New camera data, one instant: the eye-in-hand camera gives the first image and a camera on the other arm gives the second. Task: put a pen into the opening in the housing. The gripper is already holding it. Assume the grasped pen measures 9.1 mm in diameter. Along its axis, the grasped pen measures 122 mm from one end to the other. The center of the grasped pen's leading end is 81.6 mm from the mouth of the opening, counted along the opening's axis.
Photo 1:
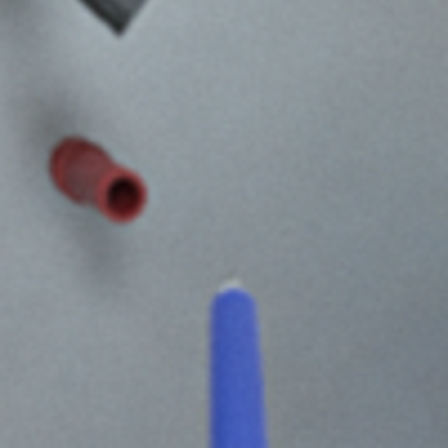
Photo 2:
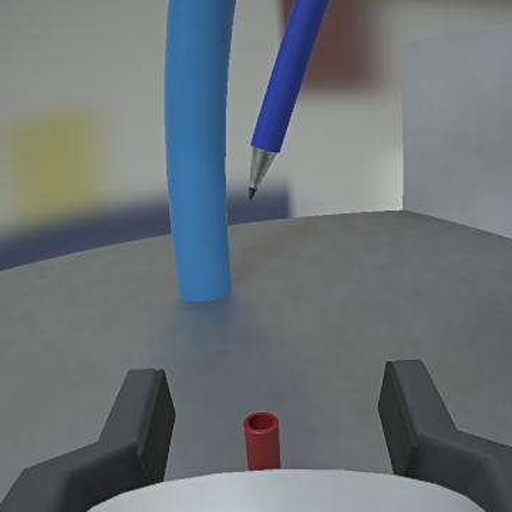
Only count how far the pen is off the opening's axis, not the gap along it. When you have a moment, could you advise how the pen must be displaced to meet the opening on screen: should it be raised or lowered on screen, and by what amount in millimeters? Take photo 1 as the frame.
Raised, 2.2 mm

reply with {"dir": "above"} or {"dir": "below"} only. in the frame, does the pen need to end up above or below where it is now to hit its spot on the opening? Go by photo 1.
{"dir": "above"}

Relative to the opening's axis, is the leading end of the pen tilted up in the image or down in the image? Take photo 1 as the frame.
up

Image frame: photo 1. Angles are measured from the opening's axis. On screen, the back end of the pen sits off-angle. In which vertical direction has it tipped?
Down

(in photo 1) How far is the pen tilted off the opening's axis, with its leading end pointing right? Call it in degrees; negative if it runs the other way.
19

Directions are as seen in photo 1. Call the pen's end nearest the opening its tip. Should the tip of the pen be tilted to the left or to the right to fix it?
The tip should be tilted to the left.
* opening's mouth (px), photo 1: [123, 196]
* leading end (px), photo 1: [231, 276]
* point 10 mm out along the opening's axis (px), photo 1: [133, 203]
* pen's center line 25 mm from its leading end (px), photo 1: [233, 331]
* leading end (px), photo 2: [249, 199]
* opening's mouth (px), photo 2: [260, 421]
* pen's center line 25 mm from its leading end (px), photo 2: [272, 122]
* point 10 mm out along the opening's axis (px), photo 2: [259, 400]
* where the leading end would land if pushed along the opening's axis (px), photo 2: [265, 419]
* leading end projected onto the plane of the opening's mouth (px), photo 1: [123, 205]
